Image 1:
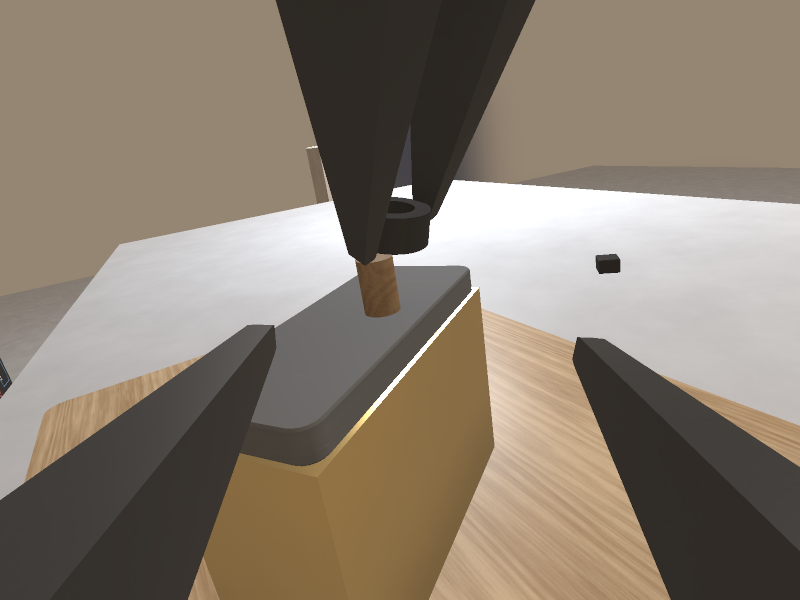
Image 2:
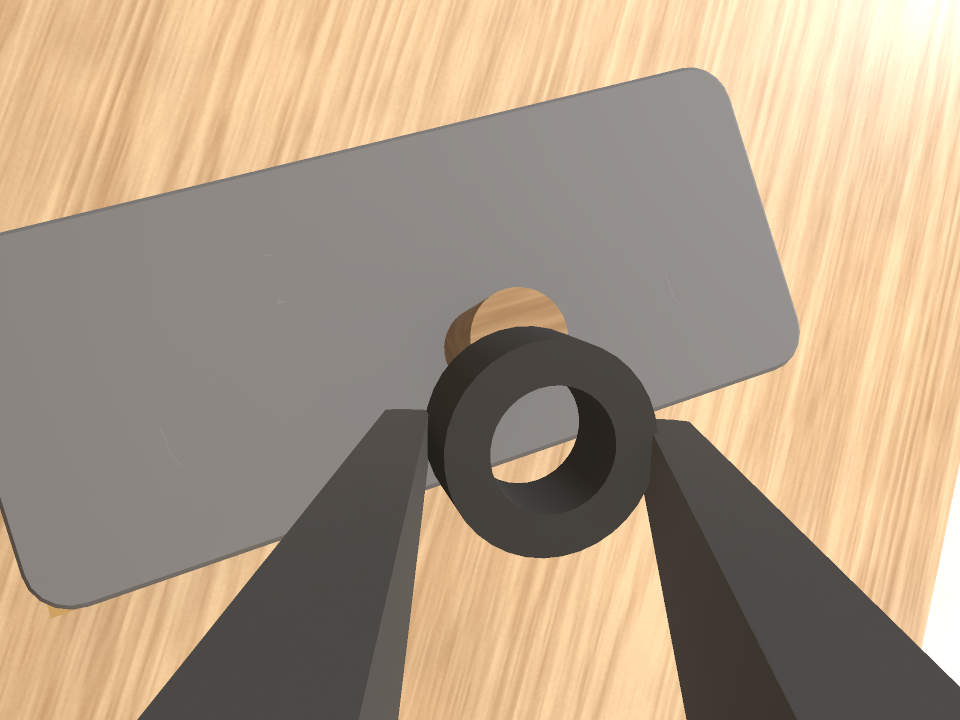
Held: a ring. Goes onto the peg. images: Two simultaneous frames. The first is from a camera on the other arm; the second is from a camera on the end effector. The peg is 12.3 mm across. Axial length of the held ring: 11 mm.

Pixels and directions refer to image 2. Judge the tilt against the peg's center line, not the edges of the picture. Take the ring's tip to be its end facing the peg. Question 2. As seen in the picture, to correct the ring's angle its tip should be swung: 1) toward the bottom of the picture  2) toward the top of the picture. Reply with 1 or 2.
1

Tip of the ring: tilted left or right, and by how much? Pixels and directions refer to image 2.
Left by 3°

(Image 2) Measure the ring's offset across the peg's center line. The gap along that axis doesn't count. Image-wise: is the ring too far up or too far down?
Too far down

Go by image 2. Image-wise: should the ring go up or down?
Up

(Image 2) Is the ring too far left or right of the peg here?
left

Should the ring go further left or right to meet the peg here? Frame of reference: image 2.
right

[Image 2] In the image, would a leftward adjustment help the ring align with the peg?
No
